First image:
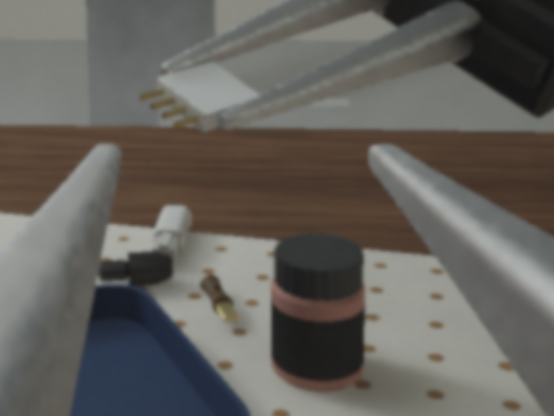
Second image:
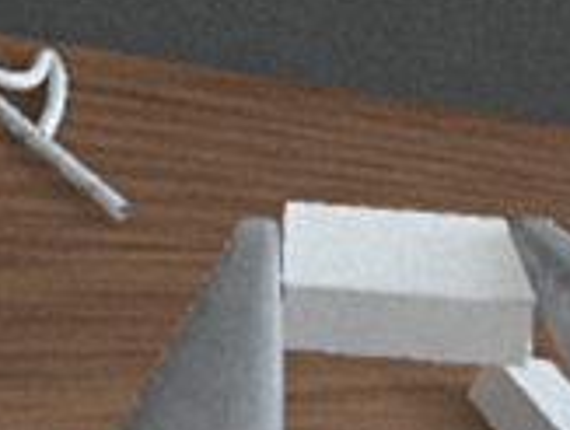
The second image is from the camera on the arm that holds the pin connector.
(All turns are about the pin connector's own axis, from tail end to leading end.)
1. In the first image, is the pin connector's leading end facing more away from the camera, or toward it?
Toward

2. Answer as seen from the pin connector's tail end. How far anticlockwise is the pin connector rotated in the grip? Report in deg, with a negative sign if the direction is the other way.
-4

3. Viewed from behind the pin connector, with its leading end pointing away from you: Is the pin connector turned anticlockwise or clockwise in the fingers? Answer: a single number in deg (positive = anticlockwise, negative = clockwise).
-4

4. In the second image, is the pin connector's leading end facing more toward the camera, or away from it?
Away
